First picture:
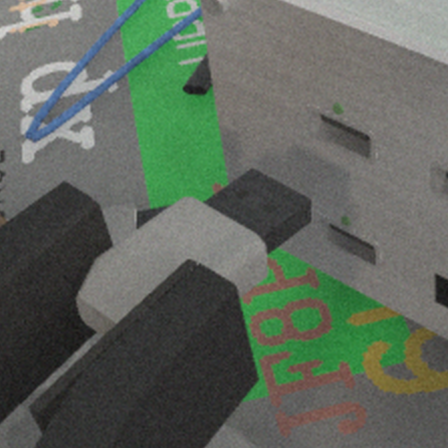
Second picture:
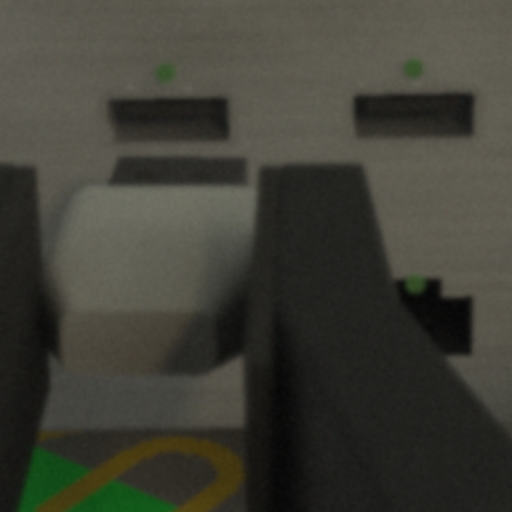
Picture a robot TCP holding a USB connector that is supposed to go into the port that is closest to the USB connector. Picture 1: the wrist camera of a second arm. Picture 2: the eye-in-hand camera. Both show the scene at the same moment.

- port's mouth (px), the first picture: x=340, y=134
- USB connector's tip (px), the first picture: x=282, y=193
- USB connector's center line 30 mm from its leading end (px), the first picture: x=134, y=303
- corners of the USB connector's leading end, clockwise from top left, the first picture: x=252, y=166, x=312, y=198, x=312, y=221, x=254, y=189
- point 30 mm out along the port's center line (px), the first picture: x=211, y=238
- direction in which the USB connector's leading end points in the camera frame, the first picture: [0.57, -0.54, 0.61]
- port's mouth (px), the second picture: x=168, y=120
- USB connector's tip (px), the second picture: x=182, y=178
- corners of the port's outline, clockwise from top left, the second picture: x=106, y=99, x=228, y=96, x=230, y=141, x=109, y=143
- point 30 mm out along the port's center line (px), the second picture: x=137, y=249
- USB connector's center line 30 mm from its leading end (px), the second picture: x=146, y=312
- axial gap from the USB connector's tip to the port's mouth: 17.4 mm
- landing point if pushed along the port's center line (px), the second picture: x=197, y=109
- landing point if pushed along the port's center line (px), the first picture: x=354, y=135
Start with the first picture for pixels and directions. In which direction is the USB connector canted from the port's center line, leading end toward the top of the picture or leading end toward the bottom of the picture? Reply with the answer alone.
down
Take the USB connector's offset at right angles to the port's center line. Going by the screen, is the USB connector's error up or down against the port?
The error is down on the screen.
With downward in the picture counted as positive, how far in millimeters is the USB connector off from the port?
+1.6 mm
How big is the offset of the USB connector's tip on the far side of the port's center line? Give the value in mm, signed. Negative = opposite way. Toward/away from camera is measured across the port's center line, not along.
-2.7
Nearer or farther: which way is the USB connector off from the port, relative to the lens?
Nearer
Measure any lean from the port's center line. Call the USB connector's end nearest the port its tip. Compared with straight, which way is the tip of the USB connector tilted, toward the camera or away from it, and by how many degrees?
Away from the camera, 3°
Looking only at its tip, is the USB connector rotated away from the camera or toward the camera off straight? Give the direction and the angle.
Away from the camera, 3°
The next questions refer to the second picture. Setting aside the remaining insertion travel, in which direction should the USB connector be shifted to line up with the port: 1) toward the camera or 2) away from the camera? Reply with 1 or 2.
2
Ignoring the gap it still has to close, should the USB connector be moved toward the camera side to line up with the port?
No
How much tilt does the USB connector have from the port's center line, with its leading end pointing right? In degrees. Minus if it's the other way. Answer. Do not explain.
1
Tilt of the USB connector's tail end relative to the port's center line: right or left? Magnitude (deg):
left, 1°
